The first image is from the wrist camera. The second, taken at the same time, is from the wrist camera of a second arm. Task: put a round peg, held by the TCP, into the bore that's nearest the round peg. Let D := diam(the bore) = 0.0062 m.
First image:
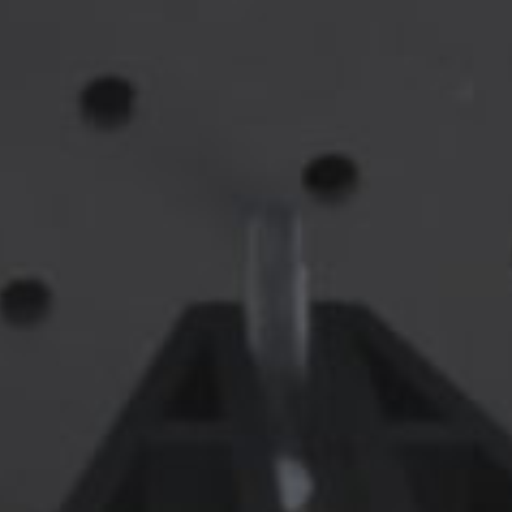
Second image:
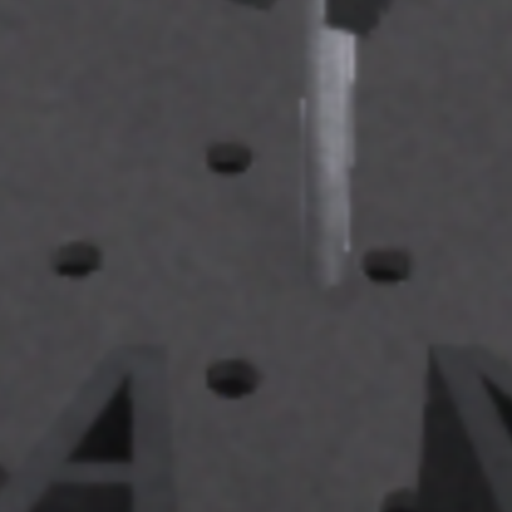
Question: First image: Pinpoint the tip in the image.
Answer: [276, 225]

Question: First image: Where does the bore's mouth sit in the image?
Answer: [330, 181]

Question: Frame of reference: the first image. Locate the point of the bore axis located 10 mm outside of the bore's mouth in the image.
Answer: [342, 222]

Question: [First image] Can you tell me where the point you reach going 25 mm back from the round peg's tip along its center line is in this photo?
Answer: [277, 321]

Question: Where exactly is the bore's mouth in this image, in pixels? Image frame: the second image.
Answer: [385, 262]

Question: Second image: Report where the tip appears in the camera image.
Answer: [325, 272]

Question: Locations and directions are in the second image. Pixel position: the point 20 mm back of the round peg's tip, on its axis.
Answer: [327, 133]

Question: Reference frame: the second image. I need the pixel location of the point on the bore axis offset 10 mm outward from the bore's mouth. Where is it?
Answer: [394, 201]

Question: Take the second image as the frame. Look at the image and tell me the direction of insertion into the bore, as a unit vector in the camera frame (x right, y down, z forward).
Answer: [0.00, 0.65, 0.76]

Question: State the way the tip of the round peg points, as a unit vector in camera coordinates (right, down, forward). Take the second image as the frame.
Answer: [0.06, 0.73, 0.68]

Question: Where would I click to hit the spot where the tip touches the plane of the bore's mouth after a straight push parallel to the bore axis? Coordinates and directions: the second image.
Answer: [324, 275]

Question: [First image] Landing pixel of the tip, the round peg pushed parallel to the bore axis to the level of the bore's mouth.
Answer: [276, 224]

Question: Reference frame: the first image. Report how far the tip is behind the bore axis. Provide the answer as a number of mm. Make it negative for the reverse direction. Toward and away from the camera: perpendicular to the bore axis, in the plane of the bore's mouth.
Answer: 3.4

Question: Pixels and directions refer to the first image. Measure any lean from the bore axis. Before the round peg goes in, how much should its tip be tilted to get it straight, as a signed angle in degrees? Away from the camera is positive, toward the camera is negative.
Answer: -6°

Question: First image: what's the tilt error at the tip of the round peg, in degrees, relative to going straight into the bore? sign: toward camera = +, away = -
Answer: -6°

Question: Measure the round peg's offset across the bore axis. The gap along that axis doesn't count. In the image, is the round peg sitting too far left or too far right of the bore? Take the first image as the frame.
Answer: Left

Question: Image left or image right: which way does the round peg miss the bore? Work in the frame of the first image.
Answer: Image left
